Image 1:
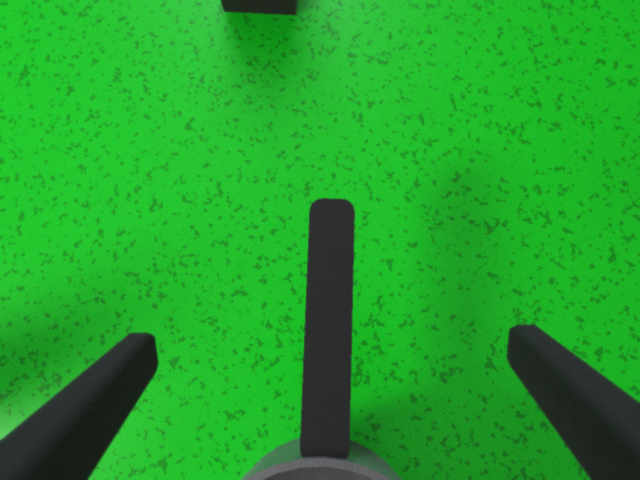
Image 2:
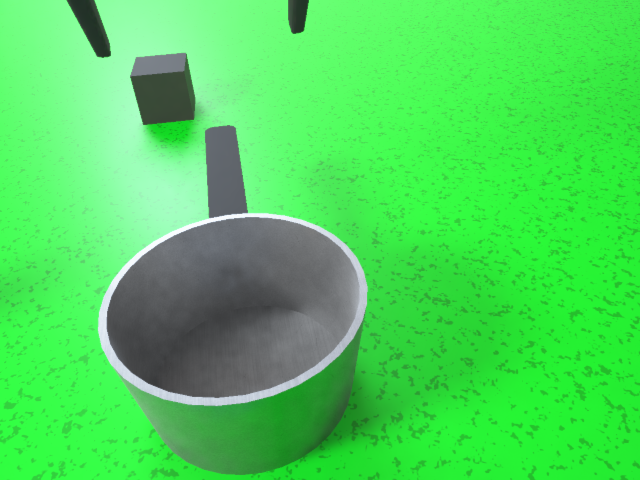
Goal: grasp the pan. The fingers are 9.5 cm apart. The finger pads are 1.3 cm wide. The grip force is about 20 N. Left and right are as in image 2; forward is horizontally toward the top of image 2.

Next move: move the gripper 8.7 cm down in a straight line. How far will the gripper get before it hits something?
All the way
